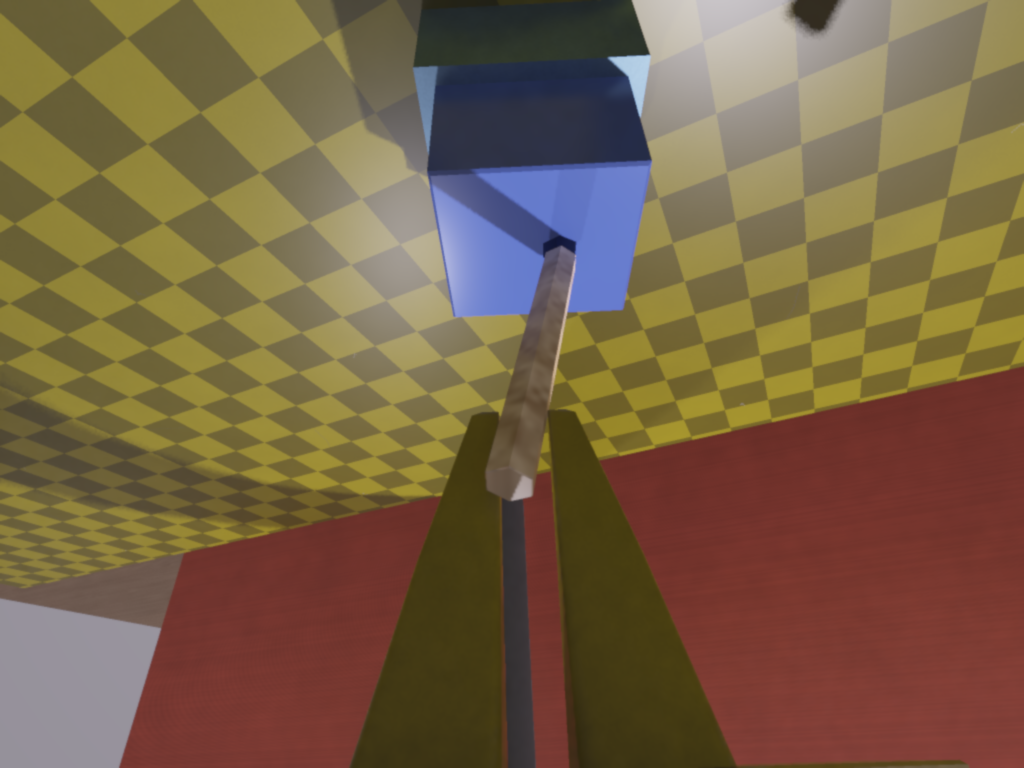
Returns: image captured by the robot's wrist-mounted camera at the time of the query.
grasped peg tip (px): [560, 261]
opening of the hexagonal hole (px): [559, 249]
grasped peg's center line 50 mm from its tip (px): [535, 371]
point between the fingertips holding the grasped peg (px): [523, 415]
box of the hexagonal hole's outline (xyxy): [542, 235, 576, 262]
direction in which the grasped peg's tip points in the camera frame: [0.18, -0.64, 0.74]
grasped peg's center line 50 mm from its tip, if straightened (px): [576, 410]
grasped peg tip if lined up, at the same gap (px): [560, 260]
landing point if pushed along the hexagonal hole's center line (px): [559, 250]
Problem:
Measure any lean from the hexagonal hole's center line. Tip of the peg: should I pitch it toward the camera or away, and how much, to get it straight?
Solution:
Toward, 16°
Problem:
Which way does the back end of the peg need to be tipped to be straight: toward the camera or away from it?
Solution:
The back end needs to be tipped away from the camera.
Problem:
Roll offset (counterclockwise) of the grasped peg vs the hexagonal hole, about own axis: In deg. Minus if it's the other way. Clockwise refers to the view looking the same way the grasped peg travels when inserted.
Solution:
0
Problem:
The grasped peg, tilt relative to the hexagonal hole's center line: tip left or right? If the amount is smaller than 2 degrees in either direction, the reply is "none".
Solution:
right
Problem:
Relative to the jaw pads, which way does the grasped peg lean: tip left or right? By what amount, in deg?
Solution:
right, 11 degrees
